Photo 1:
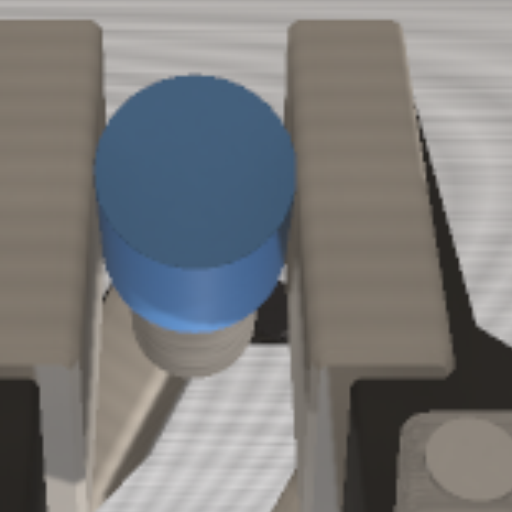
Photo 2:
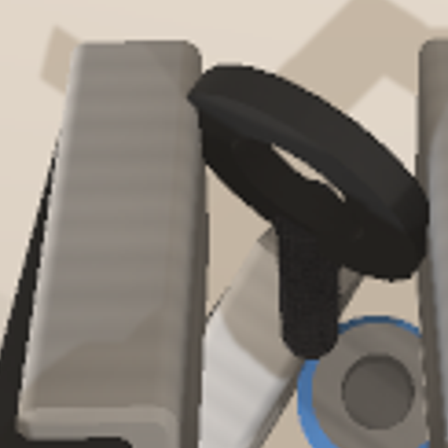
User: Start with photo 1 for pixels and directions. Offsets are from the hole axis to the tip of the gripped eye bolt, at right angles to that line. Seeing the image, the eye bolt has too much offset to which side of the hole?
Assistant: The right

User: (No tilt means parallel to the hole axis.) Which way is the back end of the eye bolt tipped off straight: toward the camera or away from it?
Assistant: The back end is tipped away from the camera.

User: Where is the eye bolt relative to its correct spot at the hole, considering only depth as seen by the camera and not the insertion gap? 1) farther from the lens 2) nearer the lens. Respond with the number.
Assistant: 1

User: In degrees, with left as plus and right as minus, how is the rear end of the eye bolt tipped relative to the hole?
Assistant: -6°
